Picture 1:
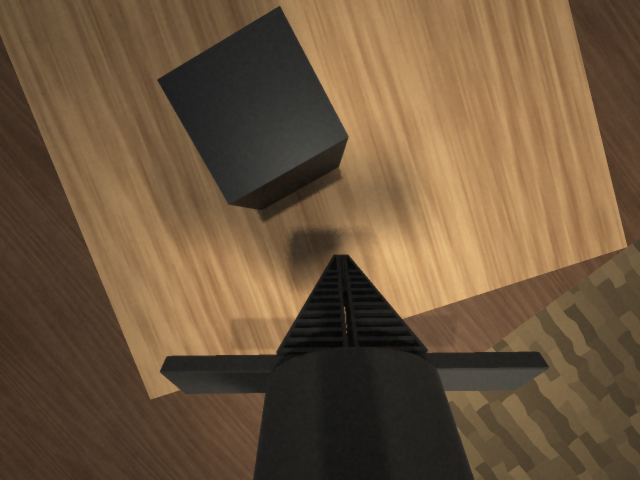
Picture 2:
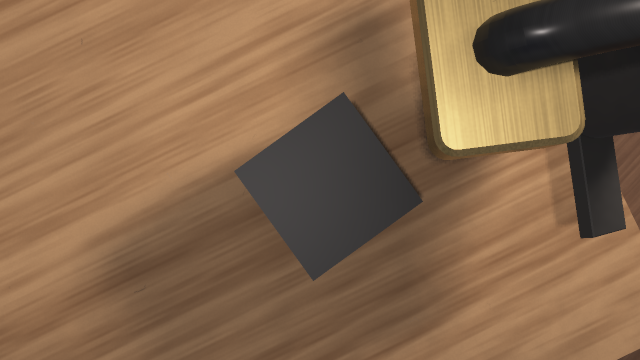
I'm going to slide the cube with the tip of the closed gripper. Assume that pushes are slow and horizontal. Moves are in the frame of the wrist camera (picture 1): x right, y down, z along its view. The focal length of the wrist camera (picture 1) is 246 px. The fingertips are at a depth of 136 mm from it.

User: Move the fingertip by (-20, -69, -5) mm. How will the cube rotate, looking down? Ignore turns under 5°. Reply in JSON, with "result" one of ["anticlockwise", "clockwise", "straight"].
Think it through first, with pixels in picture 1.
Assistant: The push goes from (340, 262) to (303, 134).
In picture 1, it goes mostly up.
The center of mass is at (268, 133). Projected to the push's height, it's at (274, 142).
The push's line passes right of the center of mass.
Pushing up, right of the center of mass, turns it counterclockwise.
Answer: {"result": "anticlockwise"}
